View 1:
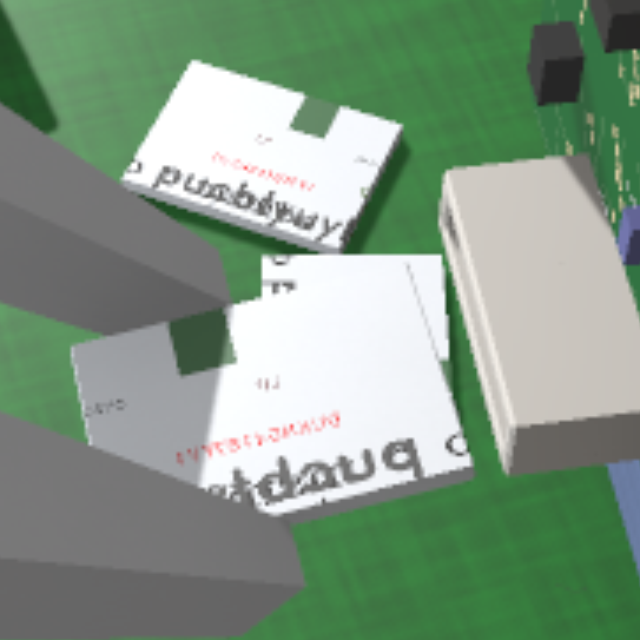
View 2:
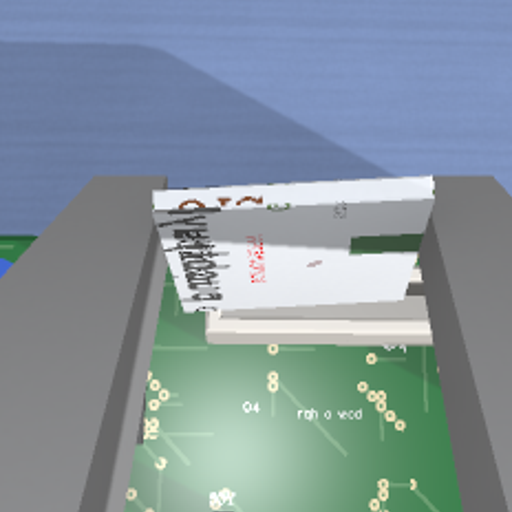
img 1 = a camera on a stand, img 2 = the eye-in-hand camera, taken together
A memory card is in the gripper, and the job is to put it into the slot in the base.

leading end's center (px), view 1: [440, 366]
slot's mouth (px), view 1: [472, 319]
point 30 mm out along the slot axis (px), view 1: [144, 359]
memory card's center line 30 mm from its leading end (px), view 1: [113, 449]
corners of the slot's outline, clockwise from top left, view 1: [445, 196], [505, 422], [501, 449], [442, 224]
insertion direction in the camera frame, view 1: [0.99, -0.12, 0.10]
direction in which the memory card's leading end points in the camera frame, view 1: [0.97, -0.24, 0.02]
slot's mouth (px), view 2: [336, 298]
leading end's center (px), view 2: [293, 297]
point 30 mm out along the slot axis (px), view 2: [366, 253]
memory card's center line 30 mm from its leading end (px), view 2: [293, 201]
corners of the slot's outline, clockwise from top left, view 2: [222, 278], [448, 281], [450, 318], [221, 316]
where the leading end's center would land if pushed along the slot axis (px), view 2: [291, 302]
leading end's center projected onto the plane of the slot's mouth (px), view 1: [485, 361]
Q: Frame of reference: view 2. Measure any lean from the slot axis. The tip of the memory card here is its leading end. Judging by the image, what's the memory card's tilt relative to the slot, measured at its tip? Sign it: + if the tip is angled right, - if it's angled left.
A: 3°
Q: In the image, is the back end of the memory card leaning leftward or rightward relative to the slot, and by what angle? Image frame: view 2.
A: Leftward, 3°
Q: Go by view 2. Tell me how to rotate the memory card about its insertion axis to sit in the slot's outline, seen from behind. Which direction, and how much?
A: Clockwise, 3 degrees
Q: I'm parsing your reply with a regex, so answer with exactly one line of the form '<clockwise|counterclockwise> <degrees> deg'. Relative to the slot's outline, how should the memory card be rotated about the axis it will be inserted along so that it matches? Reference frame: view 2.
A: clockwise 3 deg
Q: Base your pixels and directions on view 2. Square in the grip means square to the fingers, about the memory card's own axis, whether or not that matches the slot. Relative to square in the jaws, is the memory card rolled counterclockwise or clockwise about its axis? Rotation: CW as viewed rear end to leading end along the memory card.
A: counterclockwise
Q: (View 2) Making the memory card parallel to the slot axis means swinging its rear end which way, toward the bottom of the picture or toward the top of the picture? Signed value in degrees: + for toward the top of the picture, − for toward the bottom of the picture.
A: -8
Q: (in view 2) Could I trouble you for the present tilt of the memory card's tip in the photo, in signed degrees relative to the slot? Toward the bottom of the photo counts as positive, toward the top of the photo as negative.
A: +8°
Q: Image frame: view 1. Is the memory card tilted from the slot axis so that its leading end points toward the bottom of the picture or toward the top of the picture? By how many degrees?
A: up, 7°
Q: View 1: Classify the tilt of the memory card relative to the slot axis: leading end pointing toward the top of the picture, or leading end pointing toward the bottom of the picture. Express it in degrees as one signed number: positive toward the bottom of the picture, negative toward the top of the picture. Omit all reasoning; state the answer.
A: -7
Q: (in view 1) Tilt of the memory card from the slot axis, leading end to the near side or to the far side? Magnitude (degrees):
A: near side, 5°
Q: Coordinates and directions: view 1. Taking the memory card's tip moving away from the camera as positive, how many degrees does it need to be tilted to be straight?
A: 5°
